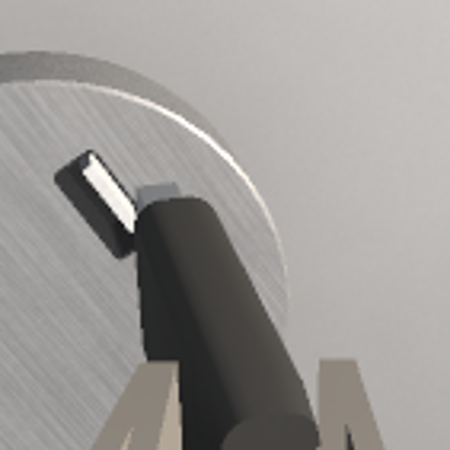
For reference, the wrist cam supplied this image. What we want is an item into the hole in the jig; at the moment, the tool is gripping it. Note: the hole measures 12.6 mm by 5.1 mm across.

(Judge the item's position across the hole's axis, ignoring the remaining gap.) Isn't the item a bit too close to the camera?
Yes
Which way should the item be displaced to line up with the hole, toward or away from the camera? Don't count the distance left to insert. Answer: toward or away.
away
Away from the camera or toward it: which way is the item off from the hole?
toward
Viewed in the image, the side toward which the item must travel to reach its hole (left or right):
Left
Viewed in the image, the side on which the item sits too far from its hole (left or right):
Right
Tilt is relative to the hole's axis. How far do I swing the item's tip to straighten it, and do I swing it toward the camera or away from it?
4°, away from the camera
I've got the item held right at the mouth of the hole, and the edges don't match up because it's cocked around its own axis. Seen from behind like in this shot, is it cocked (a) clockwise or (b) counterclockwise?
a
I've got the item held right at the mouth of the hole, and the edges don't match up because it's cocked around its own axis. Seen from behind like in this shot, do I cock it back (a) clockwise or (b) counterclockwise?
b
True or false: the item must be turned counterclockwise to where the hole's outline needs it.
True
